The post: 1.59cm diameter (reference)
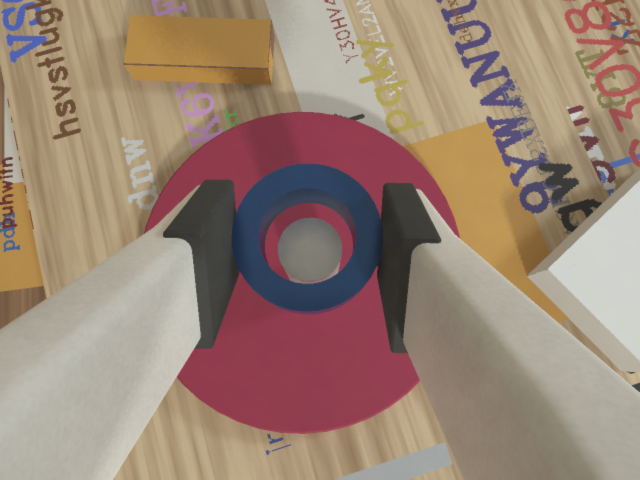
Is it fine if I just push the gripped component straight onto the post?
Yes. It's lined up and straight, so push it straight on.
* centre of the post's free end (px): (309, 248)
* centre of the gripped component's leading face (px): (308, 245)
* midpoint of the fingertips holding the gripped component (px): (308, 230)
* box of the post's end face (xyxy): [278, 217, 341, 280]
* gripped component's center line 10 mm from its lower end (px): (307, 236)
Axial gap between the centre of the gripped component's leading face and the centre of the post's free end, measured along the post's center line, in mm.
Hard to tell when looking along the axis: about 0 to 11 mm. A look from the side would help.
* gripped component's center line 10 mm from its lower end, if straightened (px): (307, 236)
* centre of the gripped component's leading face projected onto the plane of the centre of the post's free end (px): (309, 246)
